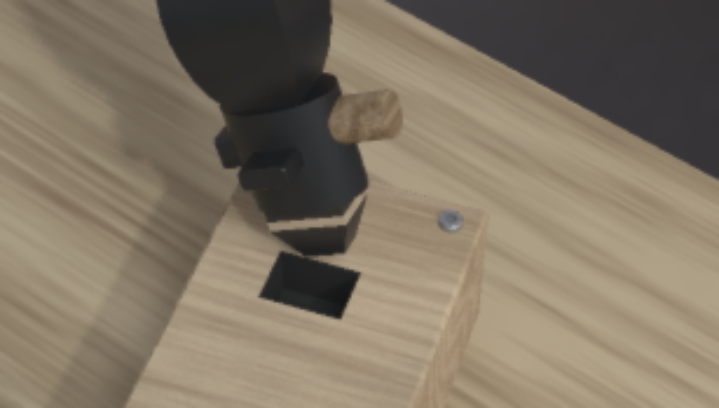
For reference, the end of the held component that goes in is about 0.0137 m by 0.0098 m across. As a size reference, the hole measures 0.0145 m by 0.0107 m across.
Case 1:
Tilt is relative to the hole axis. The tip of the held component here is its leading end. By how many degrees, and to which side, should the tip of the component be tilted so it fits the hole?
15° to the left

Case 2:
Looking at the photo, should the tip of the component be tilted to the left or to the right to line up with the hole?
To the left.

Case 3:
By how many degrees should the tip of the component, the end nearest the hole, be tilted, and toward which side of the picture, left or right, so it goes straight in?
15° to the left

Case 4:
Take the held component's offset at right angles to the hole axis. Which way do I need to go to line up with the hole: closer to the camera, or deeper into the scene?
Closer to the camera.

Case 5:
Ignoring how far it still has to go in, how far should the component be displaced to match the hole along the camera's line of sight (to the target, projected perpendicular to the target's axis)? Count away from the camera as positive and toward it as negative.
-4.3 mm

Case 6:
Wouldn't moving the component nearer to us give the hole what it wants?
Yes

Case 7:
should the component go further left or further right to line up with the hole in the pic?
further left

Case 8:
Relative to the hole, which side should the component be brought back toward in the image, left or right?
Left

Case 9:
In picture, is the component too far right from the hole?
Yes

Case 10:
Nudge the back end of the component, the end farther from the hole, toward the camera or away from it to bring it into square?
Toward the camera

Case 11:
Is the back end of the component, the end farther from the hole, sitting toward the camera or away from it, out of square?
Away from it
